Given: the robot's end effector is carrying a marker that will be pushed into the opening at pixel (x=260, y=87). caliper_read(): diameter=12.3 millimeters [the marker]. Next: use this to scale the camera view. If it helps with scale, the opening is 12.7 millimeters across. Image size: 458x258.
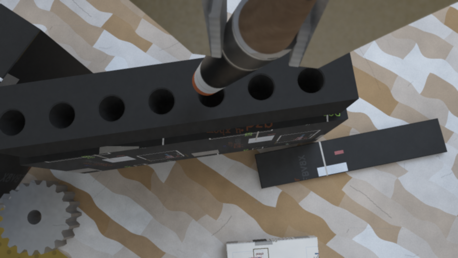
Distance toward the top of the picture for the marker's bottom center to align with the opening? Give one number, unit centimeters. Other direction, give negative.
+0.30

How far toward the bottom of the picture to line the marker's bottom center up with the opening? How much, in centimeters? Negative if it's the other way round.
-0.30

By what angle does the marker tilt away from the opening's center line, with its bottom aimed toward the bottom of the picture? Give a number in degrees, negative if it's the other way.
-10

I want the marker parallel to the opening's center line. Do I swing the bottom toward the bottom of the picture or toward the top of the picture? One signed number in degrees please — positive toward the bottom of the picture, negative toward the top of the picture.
+10
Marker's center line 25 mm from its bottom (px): x=213, y=74
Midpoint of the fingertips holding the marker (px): x=257, y=42
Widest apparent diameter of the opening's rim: 26 px
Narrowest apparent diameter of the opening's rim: 25 px
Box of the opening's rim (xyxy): [247, 74, 274, 99]
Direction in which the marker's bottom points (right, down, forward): [-0.16, -0.02, 0.99]
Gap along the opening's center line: 2.12 cm
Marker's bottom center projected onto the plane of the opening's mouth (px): x=209, y=93
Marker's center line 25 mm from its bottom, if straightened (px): x=200, y=62
